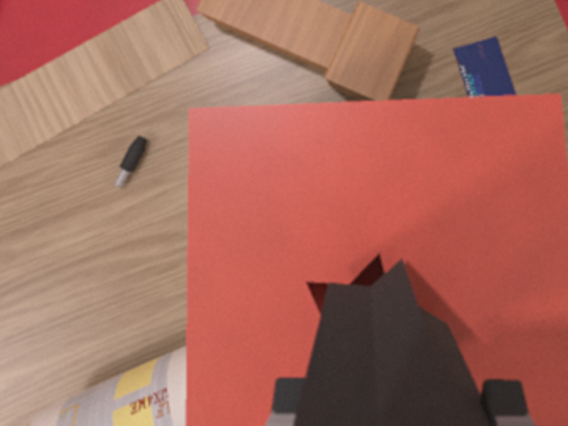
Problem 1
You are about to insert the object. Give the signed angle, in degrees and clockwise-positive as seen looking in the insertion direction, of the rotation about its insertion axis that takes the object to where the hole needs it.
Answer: -3°

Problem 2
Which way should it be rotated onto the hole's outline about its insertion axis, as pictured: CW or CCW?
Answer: CCW

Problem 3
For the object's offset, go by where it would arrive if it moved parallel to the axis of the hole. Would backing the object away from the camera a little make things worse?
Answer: No

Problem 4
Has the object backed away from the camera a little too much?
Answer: No

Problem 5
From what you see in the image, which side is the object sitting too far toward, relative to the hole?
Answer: The right
